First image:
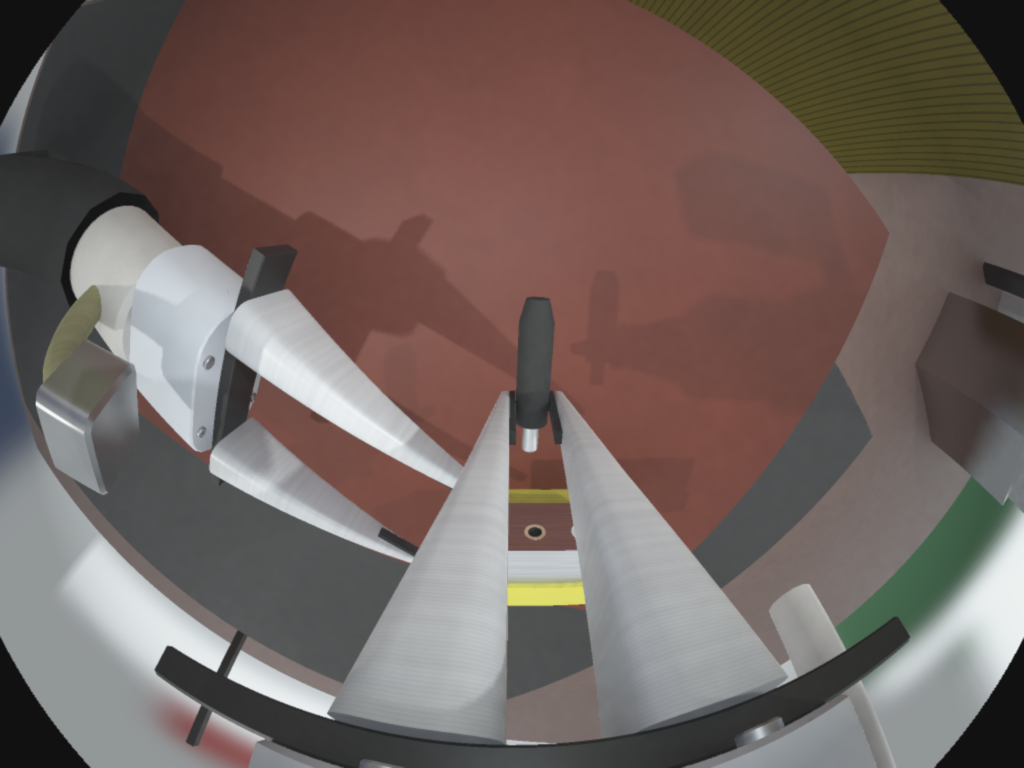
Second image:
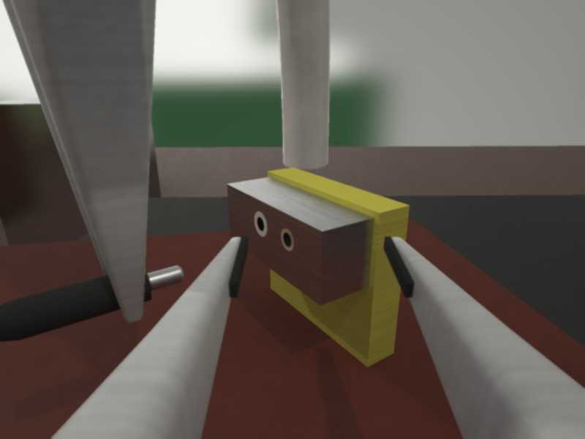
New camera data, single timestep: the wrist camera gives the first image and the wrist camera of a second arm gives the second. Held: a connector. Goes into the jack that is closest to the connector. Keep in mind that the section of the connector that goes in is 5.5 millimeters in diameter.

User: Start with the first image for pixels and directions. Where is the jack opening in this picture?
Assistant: (535, 532)
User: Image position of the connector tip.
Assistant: (529, 449)
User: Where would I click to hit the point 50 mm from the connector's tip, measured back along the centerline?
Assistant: (537, 302)
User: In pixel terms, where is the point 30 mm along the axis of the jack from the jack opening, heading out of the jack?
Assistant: (538, 477)
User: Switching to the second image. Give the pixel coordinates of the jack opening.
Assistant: (287, 239)
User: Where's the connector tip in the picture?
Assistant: (181, 272)
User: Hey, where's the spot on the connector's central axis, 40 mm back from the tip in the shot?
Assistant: (34, 314)
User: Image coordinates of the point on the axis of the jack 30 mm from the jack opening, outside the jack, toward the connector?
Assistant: (213, 259)
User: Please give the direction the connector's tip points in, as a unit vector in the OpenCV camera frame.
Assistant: [0.84, -0.22, 0.49]
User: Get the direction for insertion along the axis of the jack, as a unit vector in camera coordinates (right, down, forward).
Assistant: [0.83, -0.20, 0.52]
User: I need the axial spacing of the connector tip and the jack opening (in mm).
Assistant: 42.4 mm
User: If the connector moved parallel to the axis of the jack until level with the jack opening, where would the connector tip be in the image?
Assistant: (292, 242)
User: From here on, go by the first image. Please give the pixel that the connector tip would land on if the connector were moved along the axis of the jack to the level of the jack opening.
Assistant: (525, 532)
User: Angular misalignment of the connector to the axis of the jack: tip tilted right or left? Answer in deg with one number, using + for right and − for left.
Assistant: -1
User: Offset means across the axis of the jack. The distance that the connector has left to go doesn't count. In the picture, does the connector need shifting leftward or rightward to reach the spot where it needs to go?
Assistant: It needs shifting rightward.
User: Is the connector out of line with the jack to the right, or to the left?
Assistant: left
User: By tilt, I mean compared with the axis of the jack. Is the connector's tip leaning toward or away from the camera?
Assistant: It's leaning toward the camera.
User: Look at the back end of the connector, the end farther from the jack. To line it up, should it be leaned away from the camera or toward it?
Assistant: Toward it
